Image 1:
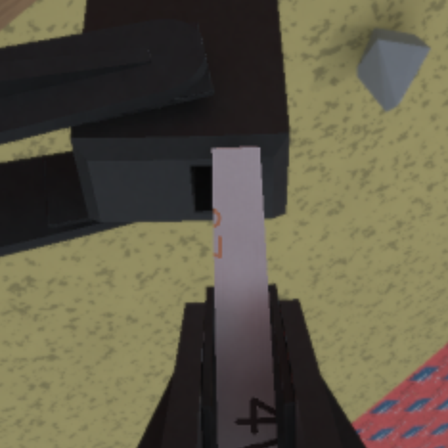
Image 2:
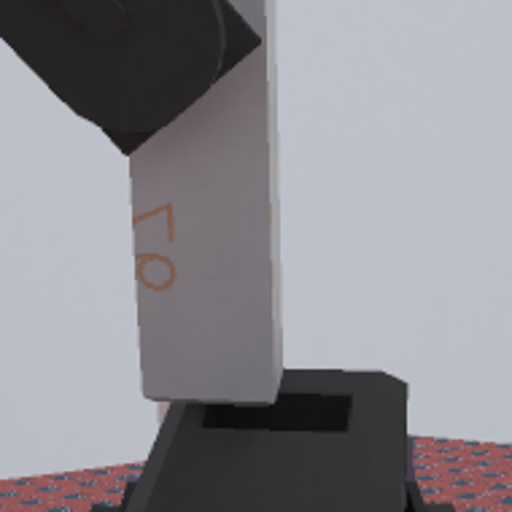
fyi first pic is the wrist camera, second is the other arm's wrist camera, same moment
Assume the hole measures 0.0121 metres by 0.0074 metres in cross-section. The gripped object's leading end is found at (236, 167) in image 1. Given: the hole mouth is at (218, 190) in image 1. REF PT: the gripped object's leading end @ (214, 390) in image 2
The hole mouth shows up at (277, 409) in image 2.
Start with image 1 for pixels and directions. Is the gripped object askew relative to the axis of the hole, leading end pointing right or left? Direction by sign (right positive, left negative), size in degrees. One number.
0.0
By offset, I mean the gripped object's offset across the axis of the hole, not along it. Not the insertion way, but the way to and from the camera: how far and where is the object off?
6 mm too close to the camera
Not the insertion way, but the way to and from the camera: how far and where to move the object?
6 mm farther from the camera
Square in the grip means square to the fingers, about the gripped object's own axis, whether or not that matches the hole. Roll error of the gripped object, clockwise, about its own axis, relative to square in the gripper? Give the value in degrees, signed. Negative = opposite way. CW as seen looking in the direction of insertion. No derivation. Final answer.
0.0
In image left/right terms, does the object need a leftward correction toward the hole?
Yes
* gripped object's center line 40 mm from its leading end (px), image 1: (246, 428)
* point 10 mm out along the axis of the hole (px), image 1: (219, 246)
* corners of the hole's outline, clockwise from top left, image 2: (213, 387), (351, 391), (346, 431), (200, 426)
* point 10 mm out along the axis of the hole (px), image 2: (275, 302)
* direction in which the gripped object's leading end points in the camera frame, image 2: [0.02, 0.99, 0.15]
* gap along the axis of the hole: 0 mm
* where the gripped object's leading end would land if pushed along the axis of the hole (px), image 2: (214, 392)
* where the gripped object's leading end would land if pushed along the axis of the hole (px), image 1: (236, 166)
